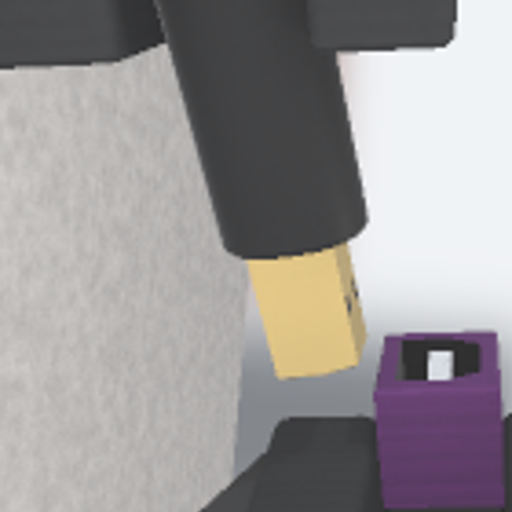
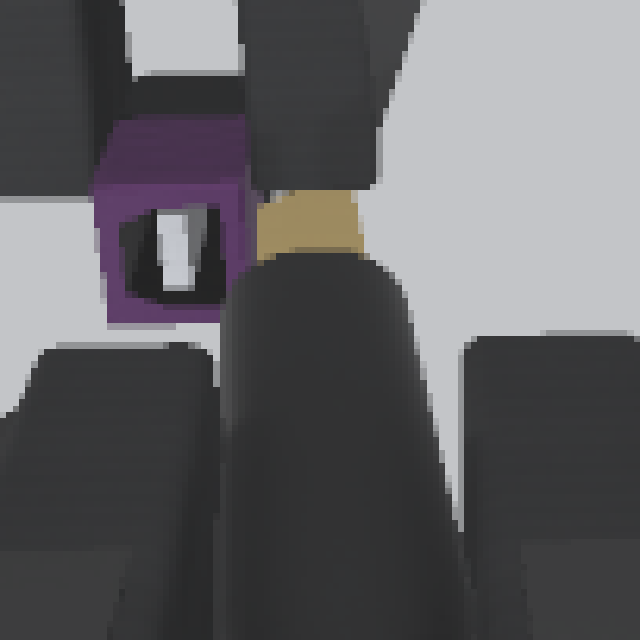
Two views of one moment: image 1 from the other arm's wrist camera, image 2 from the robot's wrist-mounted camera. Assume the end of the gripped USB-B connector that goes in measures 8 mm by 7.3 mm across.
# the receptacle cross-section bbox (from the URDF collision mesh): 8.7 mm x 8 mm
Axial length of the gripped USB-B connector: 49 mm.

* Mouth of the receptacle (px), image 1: (439, 358)
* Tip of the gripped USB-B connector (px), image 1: (325, 356)
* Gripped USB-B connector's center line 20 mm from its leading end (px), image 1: (276, 147)
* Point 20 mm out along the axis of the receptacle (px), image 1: (427, 153)
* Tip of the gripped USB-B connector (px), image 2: (305, 237)
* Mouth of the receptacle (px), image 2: (173, 258)
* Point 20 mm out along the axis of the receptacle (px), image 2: (133, 407)
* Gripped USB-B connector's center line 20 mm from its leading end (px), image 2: (321, 384)
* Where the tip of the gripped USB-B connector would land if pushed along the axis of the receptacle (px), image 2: (306, 226)
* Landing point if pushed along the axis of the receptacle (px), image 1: (327, 373)

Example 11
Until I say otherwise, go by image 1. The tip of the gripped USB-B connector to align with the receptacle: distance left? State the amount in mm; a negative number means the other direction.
-11

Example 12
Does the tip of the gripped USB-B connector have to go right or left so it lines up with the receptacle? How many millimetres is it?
Right, 11 mm

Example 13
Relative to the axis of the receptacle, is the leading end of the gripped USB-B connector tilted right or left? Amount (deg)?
Right, 6 deg

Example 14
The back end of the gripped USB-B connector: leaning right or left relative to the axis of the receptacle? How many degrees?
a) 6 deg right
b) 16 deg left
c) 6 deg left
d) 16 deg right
c
